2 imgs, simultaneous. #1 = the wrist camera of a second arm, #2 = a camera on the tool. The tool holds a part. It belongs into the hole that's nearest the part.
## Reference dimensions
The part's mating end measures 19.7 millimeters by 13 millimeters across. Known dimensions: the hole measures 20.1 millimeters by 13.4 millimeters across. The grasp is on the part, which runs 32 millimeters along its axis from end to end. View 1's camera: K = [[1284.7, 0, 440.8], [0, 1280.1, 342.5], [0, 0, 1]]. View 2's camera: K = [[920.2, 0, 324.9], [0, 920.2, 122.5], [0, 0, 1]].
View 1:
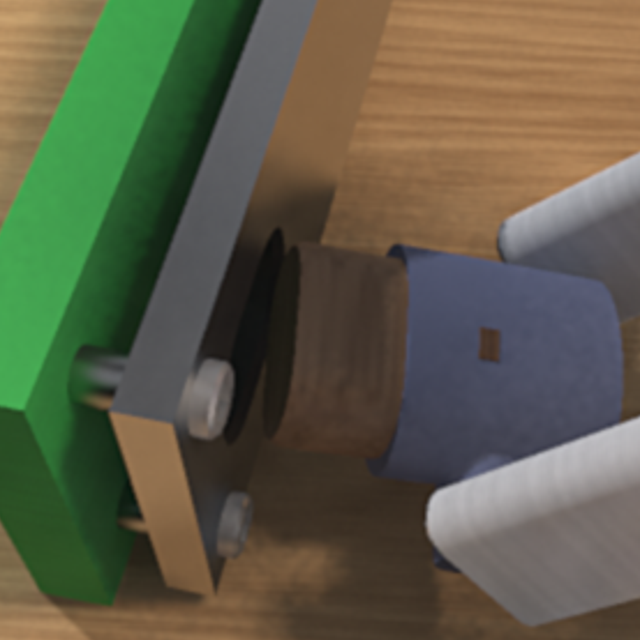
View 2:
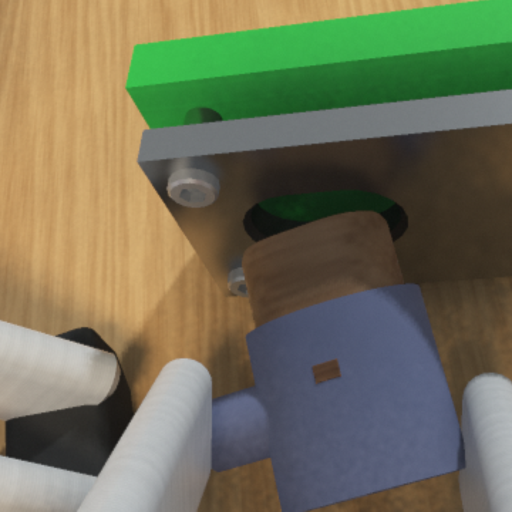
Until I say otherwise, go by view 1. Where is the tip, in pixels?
(281, 341)
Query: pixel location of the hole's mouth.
(255, 334)
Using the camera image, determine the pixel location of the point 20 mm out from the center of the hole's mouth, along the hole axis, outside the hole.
(463, 374)
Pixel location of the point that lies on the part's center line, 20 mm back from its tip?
(481, 372)
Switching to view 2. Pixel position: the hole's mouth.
(325, 224)
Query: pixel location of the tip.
(312, 237)
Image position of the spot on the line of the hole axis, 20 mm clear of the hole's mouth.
(319, 368)
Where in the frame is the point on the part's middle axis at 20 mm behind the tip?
(351, 392)
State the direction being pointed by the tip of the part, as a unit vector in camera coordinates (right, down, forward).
[-0.24, -0.89, 0.38]
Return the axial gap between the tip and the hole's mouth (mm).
2.9
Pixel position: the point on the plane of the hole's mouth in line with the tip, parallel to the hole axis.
(313, 218)
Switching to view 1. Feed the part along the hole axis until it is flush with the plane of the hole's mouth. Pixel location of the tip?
(251, 335)
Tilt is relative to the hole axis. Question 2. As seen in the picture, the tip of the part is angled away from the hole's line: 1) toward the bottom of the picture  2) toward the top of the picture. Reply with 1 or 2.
1
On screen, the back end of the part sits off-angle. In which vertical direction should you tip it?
Down
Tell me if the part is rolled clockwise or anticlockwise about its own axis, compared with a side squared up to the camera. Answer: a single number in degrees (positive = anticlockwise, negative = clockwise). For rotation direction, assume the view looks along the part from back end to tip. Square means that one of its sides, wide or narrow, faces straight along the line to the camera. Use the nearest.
-21
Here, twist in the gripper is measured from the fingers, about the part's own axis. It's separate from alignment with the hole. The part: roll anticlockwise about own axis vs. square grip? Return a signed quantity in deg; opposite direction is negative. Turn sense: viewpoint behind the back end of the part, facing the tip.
18
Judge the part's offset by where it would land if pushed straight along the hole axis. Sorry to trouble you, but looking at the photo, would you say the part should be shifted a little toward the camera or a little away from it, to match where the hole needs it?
away
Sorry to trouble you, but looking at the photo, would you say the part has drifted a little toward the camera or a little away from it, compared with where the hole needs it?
toward
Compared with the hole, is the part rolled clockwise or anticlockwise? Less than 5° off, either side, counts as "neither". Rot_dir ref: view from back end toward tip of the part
anticlockwise
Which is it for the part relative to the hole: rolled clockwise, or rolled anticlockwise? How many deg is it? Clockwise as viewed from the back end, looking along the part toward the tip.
9° anticlockwise
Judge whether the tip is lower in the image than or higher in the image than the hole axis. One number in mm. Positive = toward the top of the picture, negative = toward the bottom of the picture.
-0.1
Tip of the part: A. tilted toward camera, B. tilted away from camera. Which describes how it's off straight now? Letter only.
A
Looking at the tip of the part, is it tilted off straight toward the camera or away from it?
Toward
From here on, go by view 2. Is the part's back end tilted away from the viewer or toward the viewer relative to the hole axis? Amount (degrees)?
14° away
